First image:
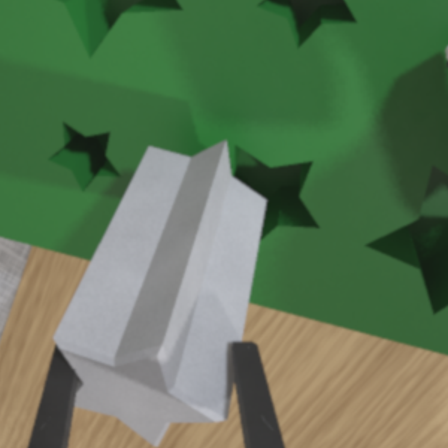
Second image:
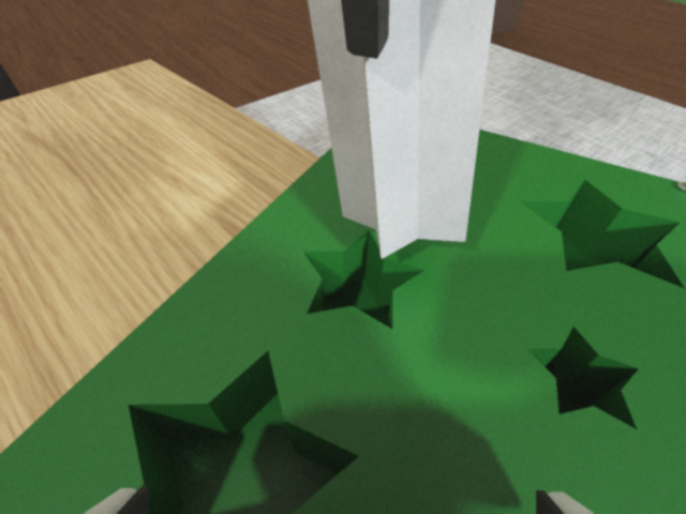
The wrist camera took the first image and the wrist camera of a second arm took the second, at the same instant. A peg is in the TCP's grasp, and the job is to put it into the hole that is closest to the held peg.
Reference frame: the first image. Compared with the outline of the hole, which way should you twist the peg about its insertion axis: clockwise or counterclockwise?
Twist it clockwise.

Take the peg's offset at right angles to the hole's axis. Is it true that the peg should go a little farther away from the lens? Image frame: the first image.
Yes

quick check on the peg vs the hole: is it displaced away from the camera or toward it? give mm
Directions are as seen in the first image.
toward the camera, 5.6 mm

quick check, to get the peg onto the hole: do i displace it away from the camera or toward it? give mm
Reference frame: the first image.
away from the camera, 5.6 mm

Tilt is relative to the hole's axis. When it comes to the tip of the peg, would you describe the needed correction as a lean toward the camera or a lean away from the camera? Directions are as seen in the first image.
Away

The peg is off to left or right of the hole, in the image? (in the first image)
Left

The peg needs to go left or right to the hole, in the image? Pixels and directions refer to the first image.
Right
